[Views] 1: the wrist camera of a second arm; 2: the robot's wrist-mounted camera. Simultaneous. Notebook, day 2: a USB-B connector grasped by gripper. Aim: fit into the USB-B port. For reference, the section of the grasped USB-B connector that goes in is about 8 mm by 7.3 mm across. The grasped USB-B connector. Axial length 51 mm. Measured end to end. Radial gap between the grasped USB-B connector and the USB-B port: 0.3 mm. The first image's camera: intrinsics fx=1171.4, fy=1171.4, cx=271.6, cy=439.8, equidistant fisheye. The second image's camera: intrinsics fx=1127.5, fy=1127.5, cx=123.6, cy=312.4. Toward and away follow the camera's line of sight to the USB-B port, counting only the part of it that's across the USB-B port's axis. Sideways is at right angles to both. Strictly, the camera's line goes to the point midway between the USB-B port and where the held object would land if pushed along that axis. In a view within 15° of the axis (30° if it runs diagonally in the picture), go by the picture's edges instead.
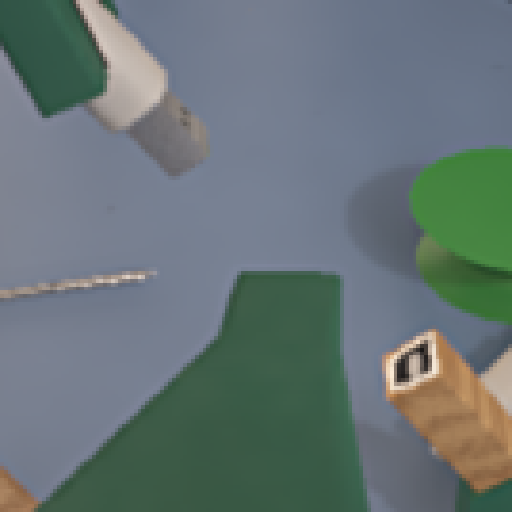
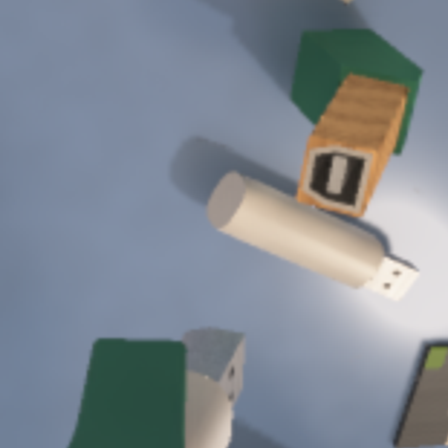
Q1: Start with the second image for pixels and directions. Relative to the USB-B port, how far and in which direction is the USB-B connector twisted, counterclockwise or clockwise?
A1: It's twisted 6.2° counterclockwise.
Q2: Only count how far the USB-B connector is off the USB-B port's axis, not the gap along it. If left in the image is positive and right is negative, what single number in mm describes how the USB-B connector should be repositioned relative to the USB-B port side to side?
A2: -2.7 mm
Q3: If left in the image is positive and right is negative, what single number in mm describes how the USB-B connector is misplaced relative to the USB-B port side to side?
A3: +2.7 mm
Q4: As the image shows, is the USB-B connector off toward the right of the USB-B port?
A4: No
